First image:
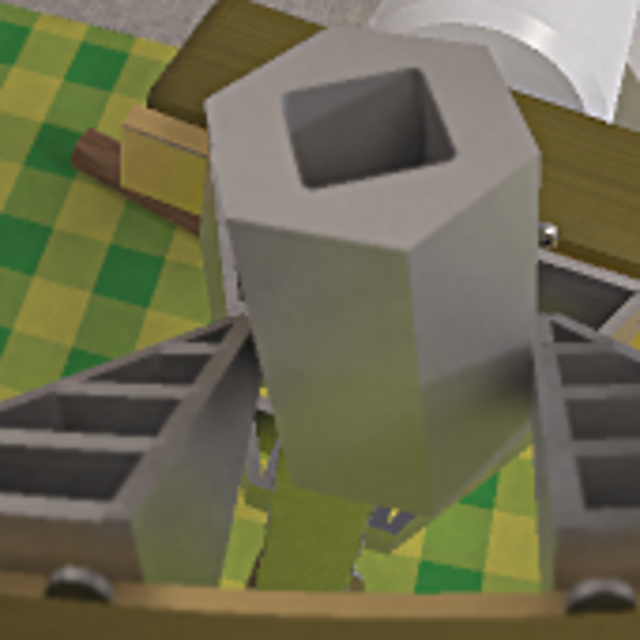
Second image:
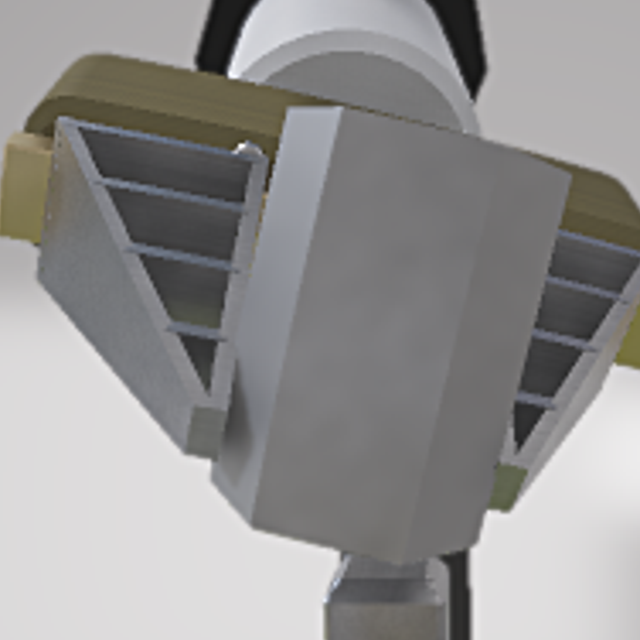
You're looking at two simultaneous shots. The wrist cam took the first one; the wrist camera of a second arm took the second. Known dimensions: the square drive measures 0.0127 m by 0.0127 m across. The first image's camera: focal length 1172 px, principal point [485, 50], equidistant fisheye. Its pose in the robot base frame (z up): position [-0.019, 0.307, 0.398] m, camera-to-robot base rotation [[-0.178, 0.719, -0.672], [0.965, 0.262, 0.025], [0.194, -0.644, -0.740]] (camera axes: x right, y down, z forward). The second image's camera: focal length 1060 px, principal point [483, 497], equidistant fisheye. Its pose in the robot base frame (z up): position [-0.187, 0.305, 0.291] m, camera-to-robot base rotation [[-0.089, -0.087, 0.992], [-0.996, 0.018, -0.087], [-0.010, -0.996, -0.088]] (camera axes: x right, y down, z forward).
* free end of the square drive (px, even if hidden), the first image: [353, 397]
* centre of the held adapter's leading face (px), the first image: [396, 405]
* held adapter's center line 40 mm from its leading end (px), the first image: [365, 132]
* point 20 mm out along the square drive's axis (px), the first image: [381, 293]
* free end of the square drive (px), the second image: [387, 565]
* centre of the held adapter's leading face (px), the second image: [341, 515]
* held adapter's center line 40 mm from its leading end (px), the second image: [427, 146]
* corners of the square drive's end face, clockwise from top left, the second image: [344, 551], [438, 551], [434, 581], [332, 581]
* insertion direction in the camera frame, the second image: [0.00, 0.97, 0.24]
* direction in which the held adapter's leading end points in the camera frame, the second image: [-0.24, 0.94, 0.22]
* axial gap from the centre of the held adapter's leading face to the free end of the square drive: 4.9 mm
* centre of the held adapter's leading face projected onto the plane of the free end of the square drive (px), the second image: [343, 559]
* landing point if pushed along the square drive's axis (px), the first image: [389, 427]
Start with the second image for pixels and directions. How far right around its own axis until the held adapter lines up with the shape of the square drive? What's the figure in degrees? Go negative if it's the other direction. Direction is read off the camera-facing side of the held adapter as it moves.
-30
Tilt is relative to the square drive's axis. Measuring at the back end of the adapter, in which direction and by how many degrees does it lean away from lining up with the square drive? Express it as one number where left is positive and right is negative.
-14°
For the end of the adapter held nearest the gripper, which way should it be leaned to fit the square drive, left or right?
left
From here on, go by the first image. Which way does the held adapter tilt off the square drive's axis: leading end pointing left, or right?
right
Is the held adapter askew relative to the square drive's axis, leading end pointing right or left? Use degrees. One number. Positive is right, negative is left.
14
